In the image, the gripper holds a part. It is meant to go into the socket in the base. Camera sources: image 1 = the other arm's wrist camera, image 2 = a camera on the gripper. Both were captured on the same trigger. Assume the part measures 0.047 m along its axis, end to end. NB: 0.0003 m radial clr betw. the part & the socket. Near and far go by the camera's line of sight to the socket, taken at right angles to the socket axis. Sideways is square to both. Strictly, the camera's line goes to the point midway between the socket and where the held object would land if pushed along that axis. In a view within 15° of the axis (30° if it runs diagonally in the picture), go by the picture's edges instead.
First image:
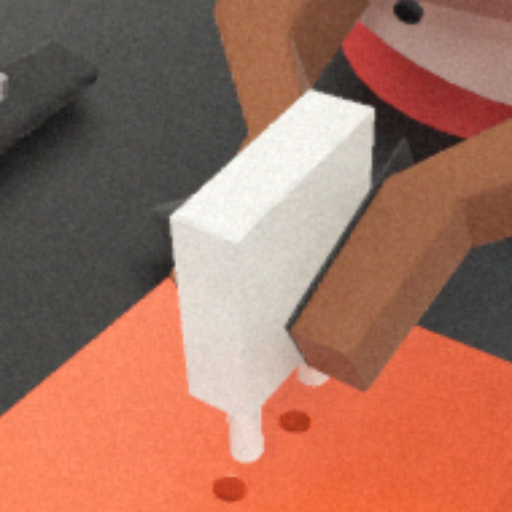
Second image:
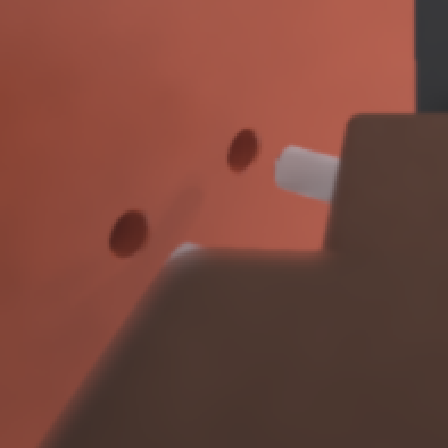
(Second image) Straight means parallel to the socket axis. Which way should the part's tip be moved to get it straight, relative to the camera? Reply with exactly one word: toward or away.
away
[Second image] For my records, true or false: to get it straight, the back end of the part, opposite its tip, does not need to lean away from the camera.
True
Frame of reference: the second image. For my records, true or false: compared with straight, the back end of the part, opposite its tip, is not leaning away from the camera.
False
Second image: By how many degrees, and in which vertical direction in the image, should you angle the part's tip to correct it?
4° up
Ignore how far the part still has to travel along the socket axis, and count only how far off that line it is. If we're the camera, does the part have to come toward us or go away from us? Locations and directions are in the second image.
away from us
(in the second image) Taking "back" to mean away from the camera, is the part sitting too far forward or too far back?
too far forward
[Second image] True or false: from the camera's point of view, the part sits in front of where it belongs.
True
